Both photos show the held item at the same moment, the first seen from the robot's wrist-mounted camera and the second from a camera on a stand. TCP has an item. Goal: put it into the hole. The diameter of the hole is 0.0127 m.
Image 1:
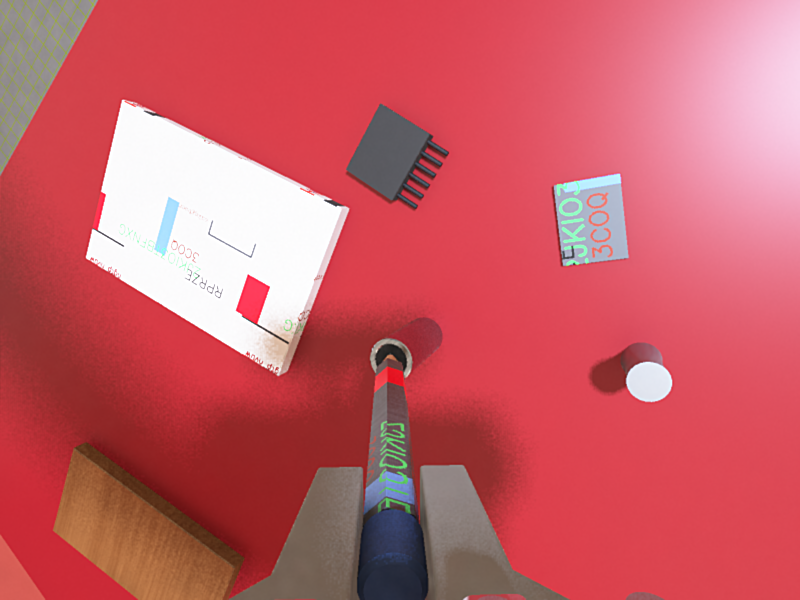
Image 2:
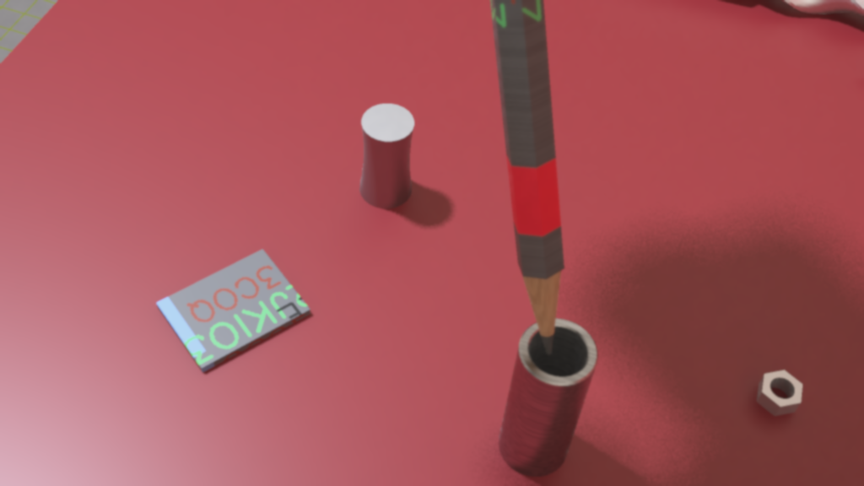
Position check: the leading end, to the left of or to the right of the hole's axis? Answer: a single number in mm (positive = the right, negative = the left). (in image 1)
0

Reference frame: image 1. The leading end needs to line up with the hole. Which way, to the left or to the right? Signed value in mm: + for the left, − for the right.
0

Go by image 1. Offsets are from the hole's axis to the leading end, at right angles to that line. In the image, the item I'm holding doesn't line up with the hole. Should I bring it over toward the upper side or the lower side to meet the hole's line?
lower

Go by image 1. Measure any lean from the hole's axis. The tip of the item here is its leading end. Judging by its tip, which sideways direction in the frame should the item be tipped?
Right

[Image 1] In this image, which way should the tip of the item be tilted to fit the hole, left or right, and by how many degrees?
Right, 21 degrees
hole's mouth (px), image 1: (390, 360)
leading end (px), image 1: (390, 354)
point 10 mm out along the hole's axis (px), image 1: (380, 368)
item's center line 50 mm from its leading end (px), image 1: (390, 400)
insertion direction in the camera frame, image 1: [0.34, -0.15, 0.93]
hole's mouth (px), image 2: (558, 350)
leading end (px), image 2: (548, 353)
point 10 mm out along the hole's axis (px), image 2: (565, 323)
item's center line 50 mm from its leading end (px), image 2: (529, 145)
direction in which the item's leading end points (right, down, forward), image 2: [0.13, 0.83, 0.54]
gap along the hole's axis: 0 mm
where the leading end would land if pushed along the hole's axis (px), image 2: (548, 354)
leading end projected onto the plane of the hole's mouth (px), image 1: (390, 354)

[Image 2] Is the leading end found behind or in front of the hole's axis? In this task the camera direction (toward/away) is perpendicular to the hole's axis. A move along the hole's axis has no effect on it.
in front

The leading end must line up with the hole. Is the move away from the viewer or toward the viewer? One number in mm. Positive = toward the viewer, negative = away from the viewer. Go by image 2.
-2
